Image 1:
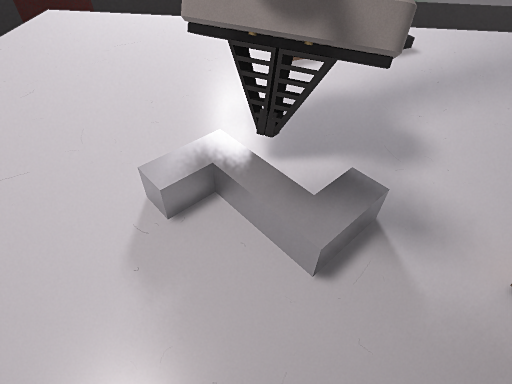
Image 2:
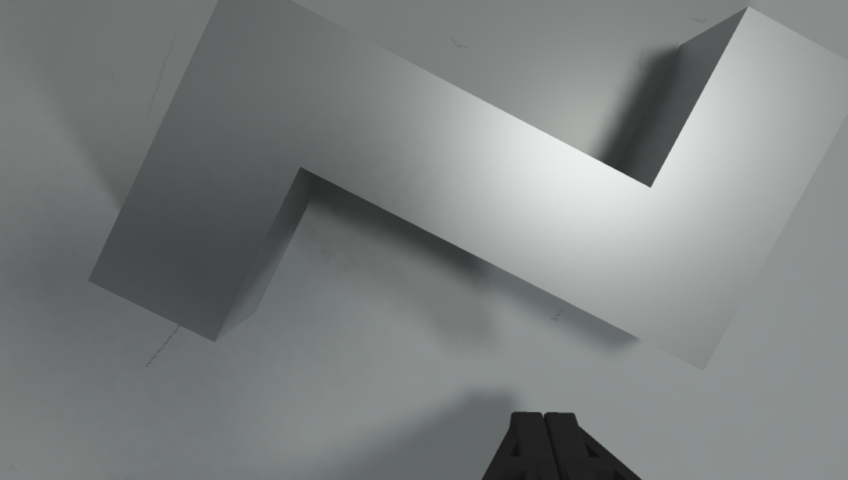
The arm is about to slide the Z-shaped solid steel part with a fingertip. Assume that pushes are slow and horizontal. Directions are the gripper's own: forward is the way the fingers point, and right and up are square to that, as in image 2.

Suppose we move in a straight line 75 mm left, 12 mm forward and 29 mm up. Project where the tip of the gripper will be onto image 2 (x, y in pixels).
(145, 275)

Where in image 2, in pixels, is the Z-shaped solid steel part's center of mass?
(469, 179)

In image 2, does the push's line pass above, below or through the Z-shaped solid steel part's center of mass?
Below it

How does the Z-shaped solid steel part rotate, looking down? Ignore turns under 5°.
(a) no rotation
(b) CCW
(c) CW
c

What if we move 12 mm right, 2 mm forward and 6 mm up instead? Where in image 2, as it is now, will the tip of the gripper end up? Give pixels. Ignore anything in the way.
(599, 410)

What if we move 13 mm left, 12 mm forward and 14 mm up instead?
(469, 343)
